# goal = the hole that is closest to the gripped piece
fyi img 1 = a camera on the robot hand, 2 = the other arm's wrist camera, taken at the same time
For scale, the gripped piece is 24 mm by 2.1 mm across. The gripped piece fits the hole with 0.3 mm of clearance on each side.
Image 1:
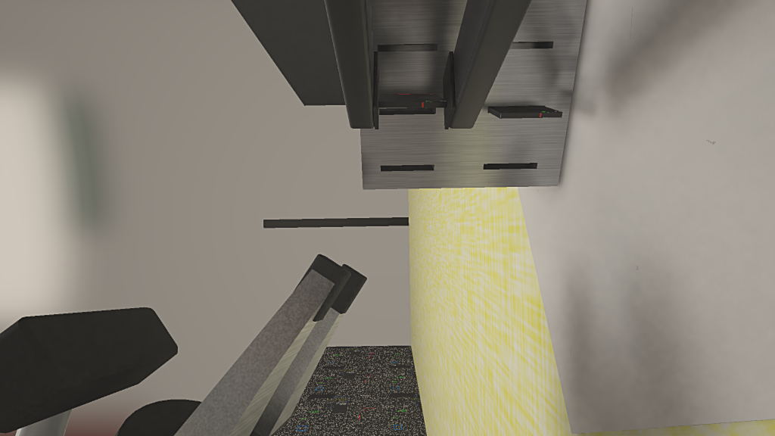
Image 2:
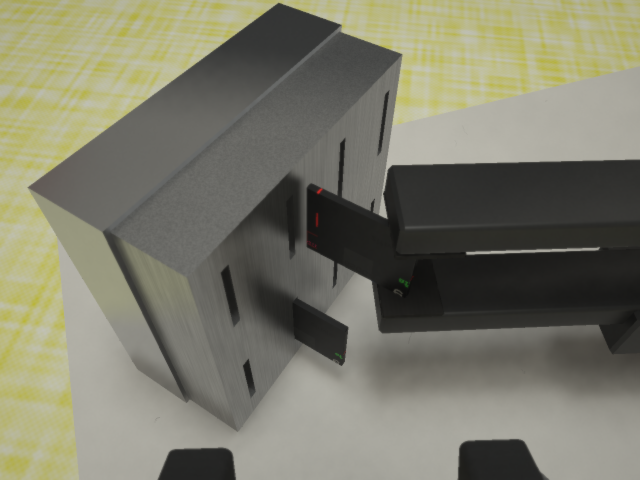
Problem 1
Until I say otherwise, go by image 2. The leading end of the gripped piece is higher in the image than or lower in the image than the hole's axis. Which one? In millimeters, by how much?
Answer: 5.1 mm higher

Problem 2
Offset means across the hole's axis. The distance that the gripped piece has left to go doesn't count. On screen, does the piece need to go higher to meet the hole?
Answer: No

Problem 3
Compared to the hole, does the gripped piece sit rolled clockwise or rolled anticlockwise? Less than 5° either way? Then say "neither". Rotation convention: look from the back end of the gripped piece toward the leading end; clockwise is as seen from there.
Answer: neither

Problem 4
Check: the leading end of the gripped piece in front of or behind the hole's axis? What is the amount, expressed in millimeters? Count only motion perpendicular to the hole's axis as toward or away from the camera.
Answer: 3.8 mm behind
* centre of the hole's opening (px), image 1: x=407, y=111
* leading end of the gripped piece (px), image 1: x=408, y=96
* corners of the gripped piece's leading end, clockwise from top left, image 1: x=379, y=93, x=436, y=93, x=436, y=98, x=379, y=98
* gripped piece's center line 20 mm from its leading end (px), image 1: x=410, y=101
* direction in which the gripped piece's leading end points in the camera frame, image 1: [0.00, -0.38, 0.92]
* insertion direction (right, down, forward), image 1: [0.00, -0.38, 0.92]
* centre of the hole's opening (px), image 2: x=291, y=229
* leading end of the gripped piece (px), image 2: x=308, y=216
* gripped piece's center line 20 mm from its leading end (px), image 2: x=372, y=248
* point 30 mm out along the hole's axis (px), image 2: x=391, y=281
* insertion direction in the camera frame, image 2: [-0.84, -0.43, 0.32]
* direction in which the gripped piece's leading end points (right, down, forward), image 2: [-0.84, -0.43, 0.32]
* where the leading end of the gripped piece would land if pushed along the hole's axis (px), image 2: x=304, y=214
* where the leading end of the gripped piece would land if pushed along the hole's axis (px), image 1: x=407, y=96
